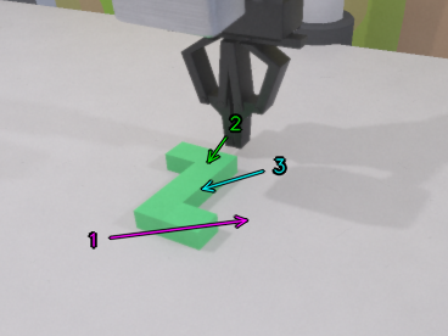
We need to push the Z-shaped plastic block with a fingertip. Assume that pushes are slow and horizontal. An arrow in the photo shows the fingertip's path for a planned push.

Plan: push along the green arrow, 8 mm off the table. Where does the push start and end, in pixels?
From (226, 137) to (208, 161)

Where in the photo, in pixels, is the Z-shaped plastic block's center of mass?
(189, 190)

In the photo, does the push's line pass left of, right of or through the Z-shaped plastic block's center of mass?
Through it

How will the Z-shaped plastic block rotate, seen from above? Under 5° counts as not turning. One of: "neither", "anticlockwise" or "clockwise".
neither
